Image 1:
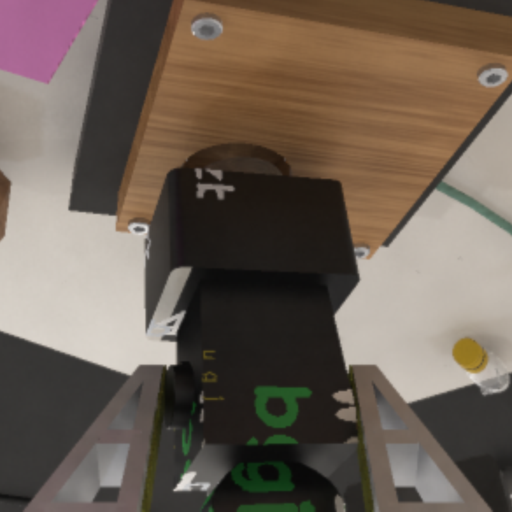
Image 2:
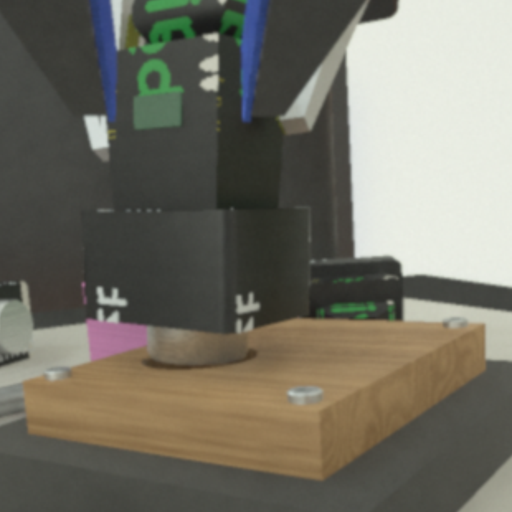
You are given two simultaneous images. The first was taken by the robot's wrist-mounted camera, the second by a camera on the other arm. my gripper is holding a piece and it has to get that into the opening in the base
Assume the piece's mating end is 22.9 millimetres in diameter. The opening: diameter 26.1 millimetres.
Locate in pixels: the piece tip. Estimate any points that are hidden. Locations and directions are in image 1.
(237, 183)
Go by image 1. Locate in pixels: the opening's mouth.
(235, 175)
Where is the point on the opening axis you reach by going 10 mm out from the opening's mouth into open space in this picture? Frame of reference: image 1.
(236, 212)
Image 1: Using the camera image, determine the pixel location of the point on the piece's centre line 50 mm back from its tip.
(257, 388)
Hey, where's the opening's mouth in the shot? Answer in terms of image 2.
(199, 357)
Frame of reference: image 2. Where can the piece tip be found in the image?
(197, 355)
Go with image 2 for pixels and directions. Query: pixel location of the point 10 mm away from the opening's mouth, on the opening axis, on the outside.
(196, 314)
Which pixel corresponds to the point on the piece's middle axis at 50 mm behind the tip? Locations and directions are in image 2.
(195, 127)
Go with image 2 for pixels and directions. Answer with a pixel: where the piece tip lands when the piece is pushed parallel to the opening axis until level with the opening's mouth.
(198, 358)
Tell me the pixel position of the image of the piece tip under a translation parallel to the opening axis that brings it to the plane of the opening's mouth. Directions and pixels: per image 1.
(237, 180)
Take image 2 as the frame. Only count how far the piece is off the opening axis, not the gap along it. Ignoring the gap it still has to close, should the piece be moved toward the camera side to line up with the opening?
No
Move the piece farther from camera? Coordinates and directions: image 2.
Yes
